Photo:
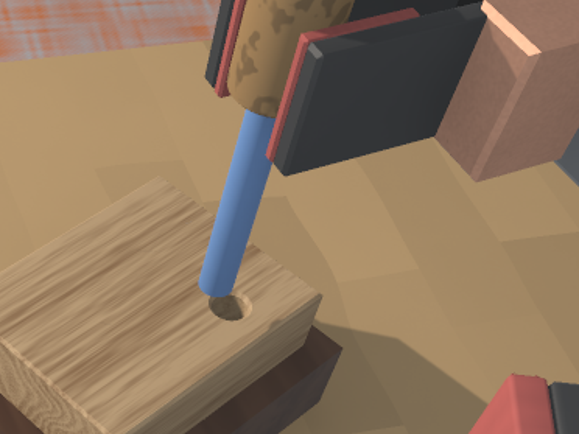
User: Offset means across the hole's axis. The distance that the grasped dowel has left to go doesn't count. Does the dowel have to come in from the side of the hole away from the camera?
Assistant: No

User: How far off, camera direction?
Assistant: 3.9 mm too close to the camera.

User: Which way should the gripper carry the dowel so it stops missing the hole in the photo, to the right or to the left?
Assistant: It should carry it to the right.

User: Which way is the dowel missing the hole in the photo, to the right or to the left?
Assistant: It's missing it to the left.

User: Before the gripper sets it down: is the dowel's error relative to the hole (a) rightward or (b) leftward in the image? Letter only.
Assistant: b
